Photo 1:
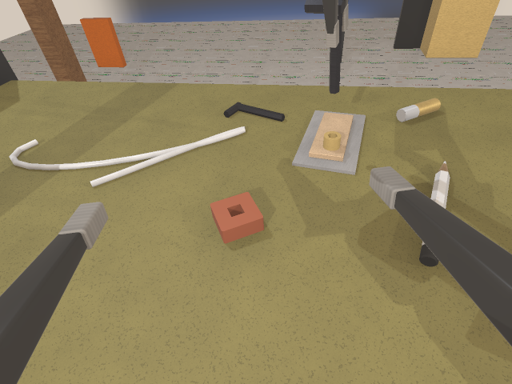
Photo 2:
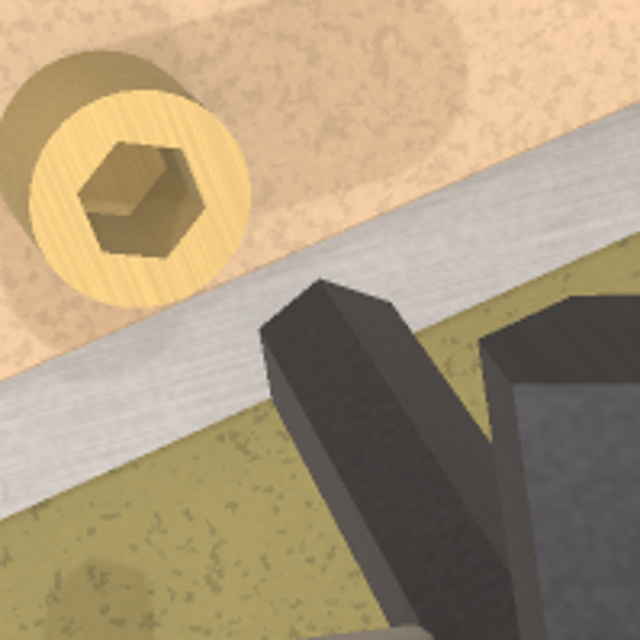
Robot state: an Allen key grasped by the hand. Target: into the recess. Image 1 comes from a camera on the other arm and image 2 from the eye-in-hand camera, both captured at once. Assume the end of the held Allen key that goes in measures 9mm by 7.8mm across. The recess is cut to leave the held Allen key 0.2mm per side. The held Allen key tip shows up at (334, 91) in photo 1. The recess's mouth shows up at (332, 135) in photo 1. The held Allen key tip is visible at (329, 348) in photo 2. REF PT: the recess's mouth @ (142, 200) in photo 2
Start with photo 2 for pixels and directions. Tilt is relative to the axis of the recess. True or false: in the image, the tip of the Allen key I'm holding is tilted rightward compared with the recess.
True
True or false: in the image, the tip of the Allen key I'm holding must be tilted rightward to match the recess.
False
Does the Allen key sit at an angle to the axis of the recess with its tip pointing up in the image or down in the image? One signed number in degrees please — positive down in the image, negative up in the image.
1
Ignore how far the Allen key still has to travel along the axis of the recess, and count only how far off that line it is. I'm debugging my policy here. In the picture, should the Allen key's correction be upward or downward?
Downward
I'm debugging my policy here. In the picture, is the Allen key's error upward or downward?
Upward
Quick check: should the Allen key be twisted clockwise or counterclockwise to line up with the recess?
counterclockwise
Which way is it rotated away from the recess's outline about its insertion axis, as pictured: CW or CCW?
CW
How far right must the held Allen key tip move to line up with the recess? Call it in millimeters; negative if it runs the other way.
-0.6
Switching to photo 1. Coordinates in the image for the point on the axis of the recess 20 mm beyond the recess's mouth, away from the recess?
(334, 115)
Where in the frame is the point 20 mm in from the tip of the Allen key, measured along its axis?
(334, 68)
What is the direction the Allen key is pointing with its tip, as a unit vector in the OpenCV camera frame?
[0.14, 0.69, 0.71]
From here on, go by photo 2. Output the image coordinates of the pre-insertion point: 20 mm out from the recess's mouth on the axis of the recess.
(221, 287)
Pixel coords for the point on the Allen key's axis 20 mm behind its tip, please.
(406, 474)
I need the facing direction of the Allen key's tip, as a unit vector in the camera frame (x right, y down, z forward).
[-0.33, -0.43, 0.84]
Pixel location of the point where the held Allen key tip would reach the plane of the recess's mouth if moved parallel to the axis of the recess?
(145, 156)
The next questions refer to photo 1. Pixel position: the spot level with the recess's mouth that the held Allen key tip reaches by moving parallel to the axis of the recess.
(329, 134)
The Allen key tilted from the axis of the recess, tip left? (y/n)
No
